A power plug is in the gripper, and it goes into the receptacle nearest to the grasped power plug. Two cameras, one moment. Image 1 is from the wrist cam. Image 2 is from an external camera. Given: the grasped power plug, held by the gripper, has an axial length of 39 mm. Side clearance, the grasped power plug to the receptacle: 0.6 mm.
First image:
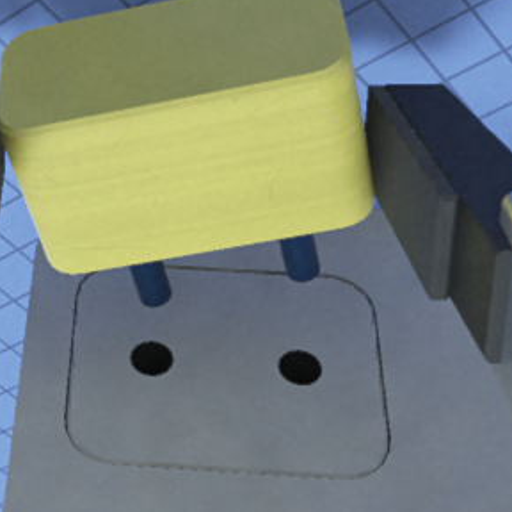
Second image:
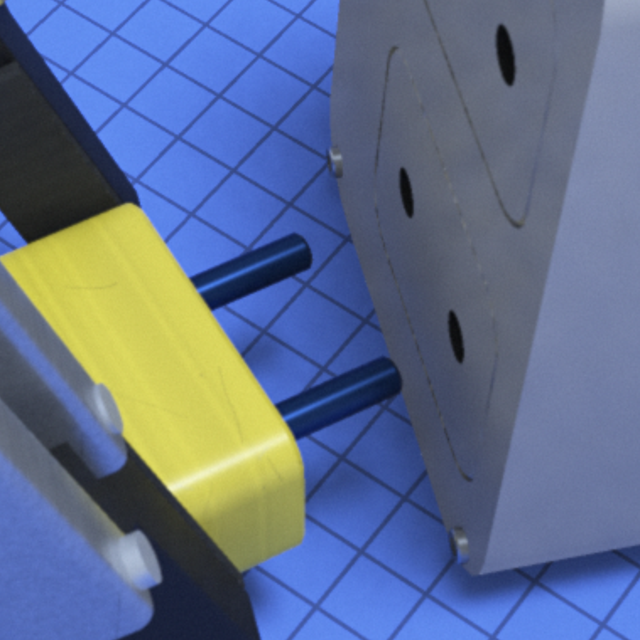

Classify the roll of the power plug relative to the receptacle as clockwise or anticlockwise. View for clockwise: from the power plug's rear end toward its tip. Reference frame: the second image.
Anticlockwise
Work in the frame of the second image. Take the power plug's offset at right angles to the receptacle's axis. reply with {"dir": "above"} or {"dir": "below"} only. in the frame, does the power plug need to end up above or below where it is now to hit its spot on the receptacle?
{"dir": "above"}
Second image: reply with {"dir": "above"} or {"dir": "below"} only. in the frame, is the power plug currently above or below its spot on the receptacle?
{"dir": "below"}
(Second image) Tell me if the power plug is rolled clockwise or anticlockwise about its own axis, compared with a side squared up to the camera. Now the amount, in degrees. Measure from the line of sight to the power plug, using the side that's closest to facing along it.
34° anticlockwise
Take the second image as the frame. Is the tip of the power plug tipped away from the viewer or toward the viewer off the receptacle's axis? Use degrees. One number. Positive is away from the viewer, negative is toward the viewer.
7
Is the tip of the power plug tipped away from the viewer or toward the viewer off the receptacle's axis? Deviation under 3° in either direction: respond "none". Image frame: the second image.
Away
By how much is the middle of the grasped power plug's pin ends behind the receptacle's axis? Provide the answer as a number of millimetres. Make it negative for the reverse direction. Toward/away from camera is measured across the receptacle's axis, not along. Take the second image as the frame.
4.8
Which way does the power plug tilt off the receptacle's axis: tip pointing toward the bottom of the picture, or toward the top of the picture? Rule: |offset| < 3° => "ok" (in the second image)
Up
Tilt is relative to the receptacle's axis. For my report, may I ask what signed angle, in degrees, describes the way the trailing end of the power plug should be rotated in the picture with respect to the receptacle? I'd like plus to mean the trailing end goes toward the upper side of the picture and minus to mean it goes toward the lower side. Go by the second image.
+13°
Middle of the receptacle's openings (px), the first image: (225, 363)
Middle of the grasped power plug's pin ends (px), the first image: (229, 284)
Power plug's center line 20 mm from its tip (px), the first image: (198, 171)
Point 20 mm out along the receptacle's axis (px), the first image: (239, 258)
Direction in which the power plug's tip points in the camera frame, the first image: [0.25, 0.74, 0.62]
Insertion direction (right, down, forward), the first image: [0.00, 0.74, 0.68]
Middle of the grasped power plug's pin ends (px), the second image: (348, 309)
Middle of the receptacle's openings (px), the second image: (430, 263)
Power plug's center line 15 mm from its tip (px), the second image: (223, 365)
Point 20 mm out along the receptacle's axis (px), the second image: (244, 294)
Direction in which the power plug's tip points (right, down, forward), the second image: [0.89, -0.37, 0.27]
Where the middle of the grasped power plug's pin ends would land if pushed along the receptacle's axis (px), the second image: (426, 296)
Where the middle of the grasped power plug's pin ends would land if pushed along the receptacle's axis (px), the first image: (224, 326)
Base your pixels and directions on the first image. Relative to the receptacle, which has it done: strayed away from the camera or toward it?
away
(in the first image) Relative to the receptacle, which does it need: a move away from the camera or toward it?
toward
